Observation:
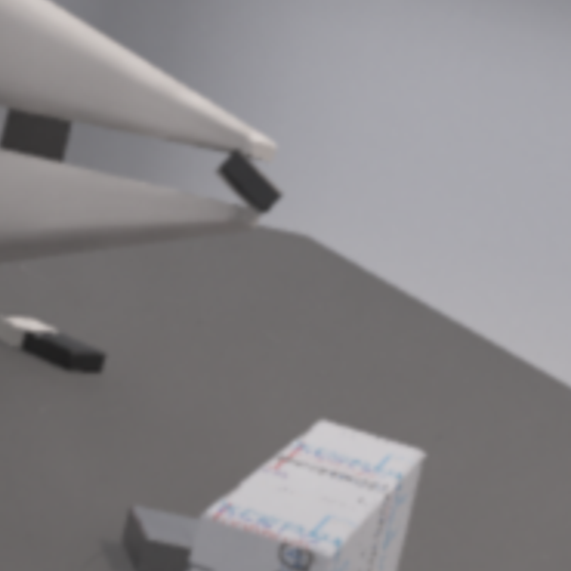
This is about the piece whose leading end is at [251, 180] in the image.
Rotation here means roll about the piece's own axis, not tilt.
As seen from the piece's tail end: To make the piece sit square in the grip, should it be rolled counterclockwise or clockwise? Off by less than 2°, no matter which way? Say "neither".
Clockwise
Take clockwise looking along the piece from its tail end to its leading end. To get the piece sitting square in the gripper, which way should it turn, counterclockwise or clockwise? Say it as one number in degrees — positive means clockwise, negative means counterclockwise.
30
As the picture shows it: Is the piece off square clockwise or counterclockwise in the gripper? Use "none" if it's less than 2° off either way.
Clockwise
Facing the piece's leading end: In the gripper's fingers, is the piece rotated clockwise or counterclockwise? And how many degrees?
30° clockwise
